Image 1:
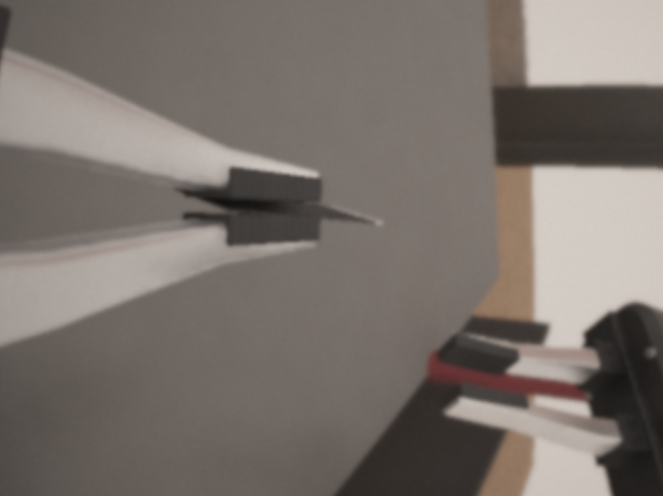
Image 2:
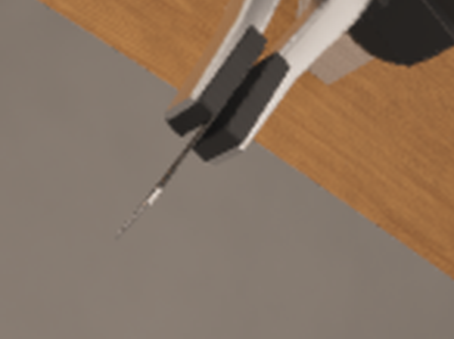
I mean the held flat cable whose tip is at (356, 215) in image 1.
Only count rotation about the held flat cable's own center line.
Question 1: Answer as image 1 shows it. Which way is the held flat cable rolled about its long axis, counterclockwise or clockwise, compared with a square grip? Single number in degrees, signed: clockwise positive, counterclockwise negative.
13

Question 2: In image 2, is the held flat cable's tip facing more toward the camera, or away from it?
Toward

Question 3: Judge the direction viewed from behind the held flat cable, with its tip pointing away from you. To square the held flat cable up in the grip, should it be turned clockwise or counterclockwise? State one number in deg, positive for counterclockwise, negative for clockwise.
13
